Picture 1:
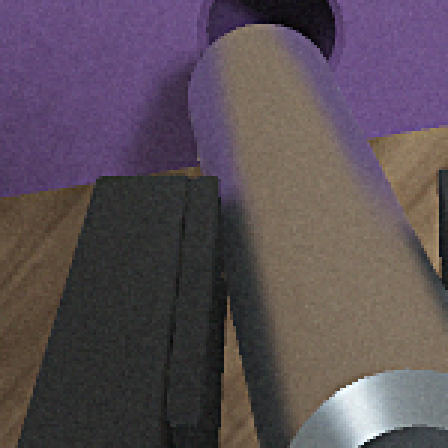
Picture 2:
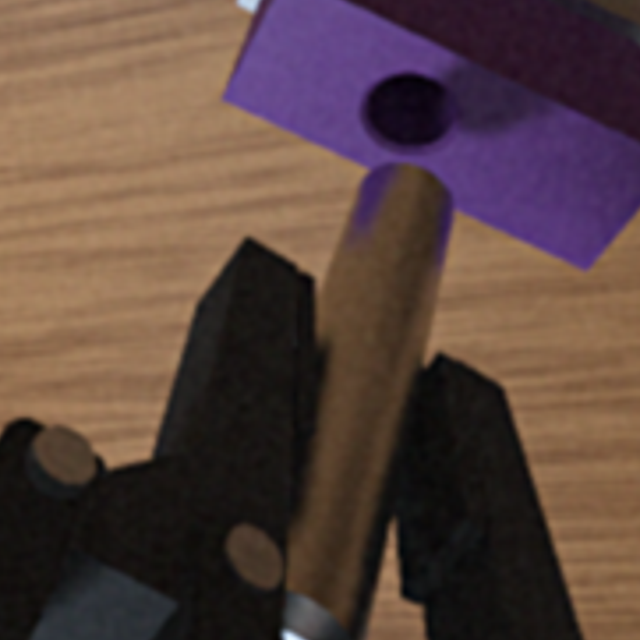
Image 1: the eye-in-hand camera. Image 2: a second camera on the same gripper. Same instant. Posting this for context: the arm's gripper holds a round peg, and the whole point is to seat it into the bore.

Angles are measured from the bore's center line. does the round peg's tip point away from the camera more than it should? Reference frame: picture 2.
yes
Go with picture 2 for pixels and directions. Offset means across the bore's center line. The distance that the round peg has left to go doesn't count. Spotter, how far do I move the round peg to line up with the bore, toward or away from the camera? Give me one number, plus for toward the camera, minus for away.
+0.7 mm
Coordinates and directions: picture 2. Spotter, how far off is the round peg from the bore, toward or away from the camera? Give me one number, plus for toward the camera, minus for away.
-0.7 mm
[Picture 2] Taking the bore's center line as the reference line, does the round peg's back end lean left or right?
left
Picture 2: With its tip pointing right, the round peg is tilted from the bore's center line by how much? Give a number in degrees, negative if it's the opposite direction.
7
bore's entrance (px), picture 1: (270, 33)
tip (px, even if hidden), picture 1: (259, 89)
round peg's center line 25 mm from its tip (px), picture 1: (294, 189)
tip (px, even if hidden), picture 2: (407, 197)
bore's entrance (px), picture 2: (410, 114)
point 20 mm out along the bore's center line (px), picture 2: (404, 193)
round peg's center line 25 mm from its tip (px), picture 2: (374, 312)
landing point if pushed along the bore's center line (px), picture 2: (412, 118)
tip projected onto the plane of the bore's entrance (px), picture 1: (263, 30)
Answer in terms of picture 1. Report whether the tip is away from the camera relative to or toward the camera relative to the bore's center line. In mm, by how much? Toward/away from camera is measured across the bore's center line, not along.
0.3 mm toward
